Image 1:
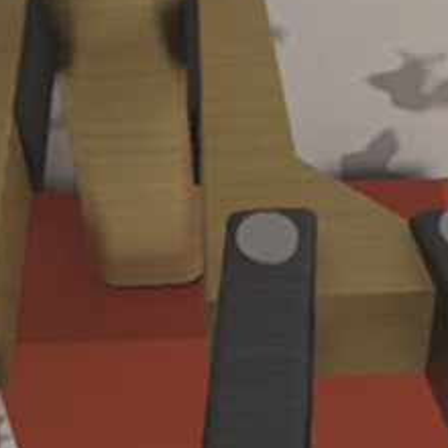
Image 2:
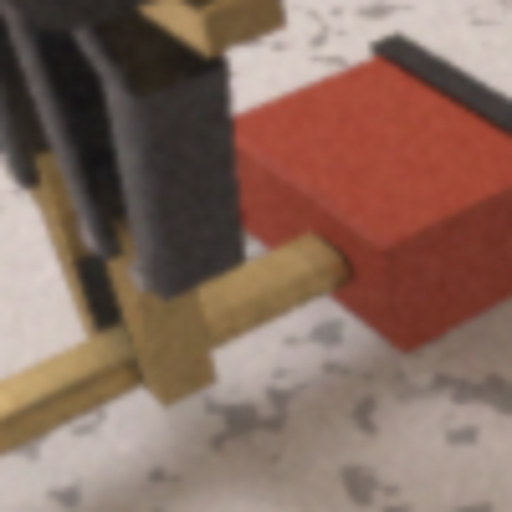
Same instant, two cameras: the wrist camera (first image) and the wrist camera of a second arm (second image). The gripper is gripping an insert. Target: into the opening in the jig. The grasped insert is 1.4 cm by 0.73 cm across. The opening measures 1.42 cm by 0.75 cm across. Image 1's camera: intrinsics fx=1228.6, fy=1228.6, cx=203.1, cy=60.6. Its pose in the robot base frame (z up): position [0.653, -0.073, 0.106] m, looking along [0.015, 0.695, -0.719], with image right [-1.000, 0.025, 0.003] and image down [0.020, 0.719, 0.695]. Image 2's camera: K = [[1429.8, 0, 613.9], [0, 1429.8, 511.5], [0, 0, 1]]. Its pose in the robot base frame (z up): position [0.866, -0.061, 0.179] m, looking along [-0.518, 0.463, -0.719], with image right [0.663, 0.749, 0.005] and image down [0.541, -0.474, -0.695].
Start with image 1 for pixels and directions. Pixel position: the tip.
(150, 260)

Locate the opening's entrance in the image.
(152, 262)

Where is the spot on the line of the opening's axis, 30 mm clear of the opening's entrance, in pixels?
(129, 90)

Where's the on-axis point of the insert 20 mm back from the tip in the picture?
(135, 149)

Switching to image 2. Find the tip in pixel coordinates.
(327, 259)

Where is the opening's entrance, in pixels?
(334, 259)

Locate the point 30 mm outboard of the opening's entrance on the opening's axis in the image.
(198, 325)

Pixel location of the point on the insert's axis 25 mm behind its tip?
(214, 314)

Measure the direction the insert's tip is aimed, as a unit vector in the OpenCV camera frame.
[0.73, -0.49, 0.48]

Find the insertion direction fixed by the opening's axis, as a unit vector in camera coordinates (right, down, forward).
[0.73, -0.49, 0.48]

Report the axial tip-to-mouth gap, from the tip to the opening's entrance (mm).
1.6

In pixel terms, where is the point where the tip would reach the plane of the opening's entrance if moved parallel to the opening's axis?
(334, 255)

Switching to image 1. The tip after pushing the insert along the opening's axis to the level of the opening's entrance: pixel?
(151, 267)

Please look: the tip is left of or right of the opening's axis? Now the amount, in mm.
0.1 mm left

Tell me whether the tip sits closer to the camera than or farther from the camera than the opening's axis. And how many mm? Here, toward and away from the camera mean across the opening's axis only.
0.8 mm closer

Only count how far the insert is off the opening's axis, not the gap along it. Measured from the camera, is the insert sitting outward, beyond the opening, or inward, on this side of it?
Inward
